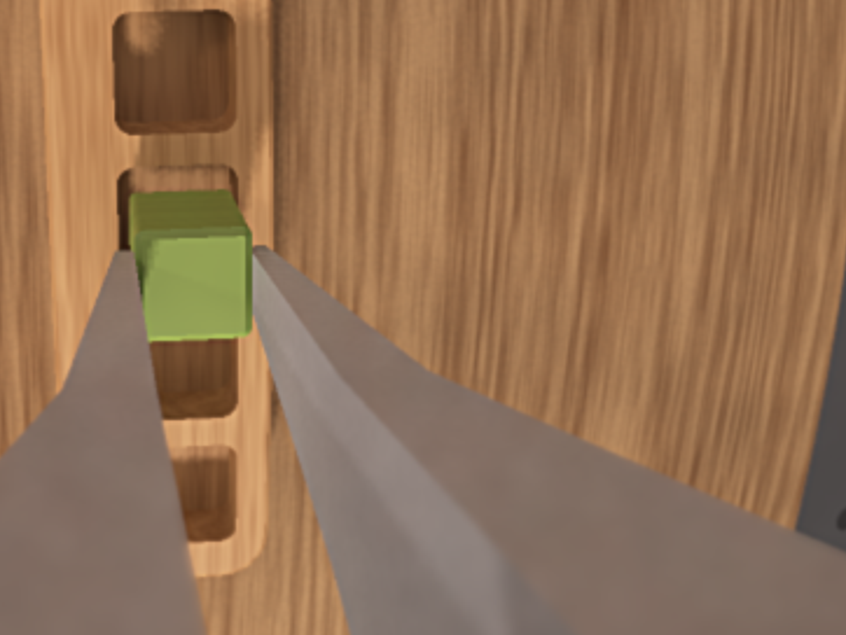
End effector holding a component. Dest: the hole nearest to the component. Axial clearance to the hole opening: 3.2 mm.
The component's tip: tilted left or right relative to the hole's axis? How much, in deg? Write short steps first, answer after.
Tip at [181, 239]
20 mm back along its center line: [192, 279]
If it were straight, that would be at [192, 279]
The difference has a component of 0.3 px right
At about 7.64 px/mm, that's 0.3 / 7.64 = 0.0 mm
Its tail end leans asin(0.0 / 20) = 0° that way
So: 0°

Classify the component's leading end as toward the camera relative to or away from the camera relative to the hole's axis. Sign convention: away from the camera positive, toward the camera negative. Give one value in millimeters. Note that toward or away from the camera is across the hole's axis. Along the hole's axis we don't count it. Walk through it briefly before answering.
Tip at [181, 239], hole at [178, 224]
Gap along the axis ≈ 3.2 mm
Pushed straight in, it lands at [179, 233]
Its miss has a component of 8.6 px away from the camera
Scale that way ≈ 6.38 px/mm
Offset = 8.6 / 6.38 = 1.3 mm
So: +1.3

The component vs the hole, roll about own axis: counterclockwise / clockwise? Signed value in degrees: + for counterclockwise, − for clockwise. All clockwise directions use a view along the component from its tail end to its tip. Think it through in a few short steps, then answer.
Across its tip, its midline runs from [136, 240] to [225, 237]
Matched to the hole, that would run from [136, 240] to [225, 237]
So it's rolled about 0°
So: 0
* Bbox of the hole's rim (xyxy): [116, 163, 238, 284]
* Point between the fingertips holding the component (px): [189, 270]
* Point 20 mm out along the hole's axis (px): [189, 262]
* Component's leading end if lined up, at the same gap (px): [179, 230]
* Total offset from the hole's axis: 1.4 mm
